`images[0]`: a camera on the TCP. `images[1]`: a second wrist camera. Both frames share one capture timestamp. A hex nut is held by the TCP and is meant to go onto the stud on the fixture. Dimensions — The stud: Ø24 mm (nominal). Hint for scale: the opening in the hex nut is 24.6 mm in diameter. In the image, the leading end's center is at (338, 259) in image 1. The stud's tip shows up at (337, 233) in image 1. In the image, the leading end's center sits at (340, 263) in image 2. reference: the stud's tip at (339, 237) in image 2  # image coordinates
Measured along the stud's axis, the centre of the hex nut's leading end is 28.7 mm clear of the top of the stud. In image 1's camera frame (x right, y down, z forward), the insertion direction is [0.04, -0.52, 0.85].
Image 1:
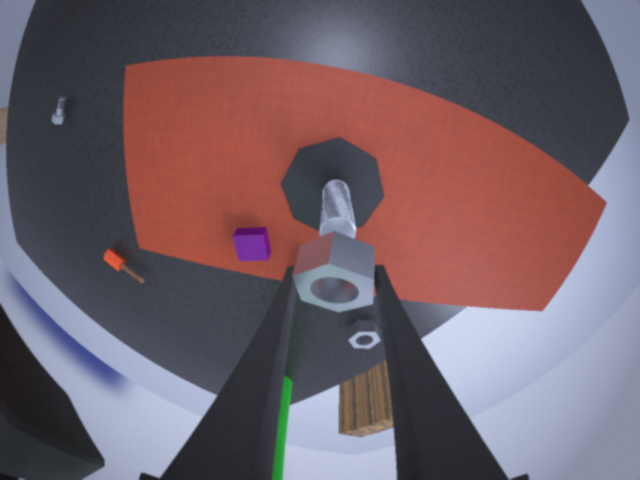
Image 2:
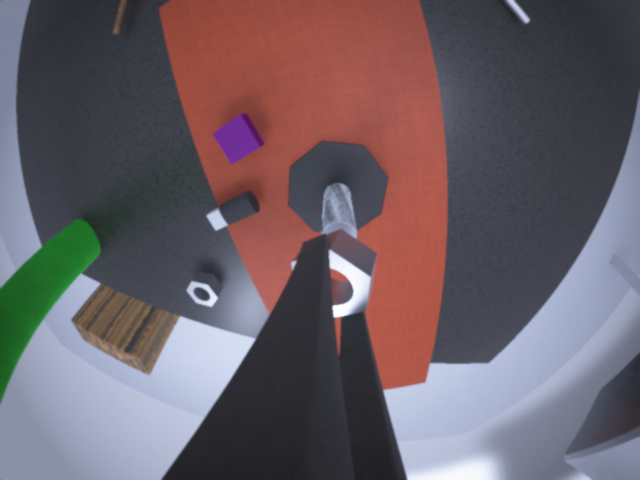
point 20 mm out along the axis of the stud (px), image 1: (338, 250)
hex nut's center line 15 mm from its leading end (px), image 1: (335, 282)
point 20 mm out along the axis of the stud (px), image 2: (340, 255)
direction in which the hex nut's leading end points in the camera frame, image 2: [0.33, -0.49, 0.81]
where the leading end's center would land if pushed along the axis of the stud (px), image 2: (339, 237)
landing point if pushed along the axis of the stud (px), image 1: (337, 233)
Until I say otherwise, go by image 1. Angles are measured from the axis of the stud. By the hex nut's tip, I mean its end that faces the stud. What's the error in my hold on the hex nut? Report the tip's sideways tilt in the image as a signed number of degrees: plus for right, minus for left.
8°
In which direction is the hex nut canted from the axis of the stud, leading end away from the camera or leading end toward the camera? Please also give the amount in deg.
15 degrees toward
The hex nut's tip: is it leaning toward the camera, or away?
toward
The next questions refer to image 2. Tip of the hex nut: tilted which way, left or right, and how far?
17° to the right
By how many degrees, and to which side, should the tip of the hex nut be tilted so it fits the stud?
17° to the left
